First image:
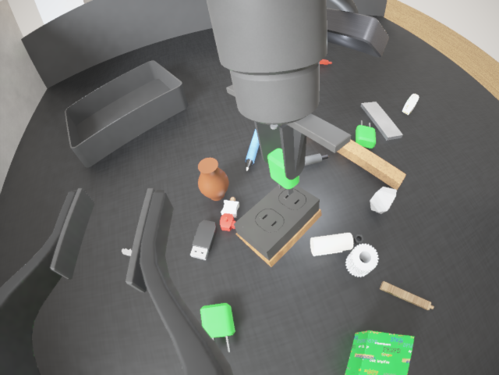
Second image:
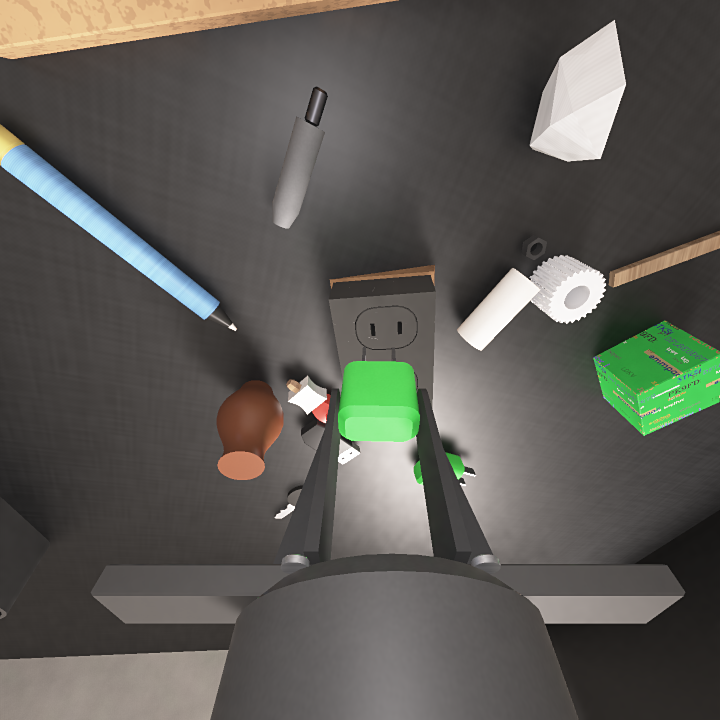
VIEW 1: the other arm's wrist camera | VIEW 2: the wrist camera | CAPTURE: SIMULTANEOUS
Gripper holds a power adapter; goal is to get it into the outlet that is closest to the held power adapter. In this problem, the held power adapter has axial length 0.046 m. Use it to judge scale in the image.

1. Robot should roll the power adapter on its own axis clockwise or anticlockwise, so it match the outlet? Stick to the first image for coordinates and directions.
anticlockwise
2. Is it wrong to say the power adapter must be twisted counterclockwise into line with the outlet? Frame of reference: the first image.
No
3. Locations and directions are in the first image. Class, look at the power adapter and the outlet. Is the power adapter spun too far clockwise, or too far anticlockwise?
clockwise
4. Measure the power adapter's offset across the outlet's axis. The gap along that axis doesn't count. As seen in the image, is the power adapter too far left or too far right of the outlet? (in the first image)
Too far left
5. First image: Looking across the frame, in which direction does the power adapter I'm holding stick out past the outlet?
To the left.
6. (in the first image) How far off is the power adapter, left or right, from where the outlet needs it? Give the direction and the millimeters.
5.3 mm left
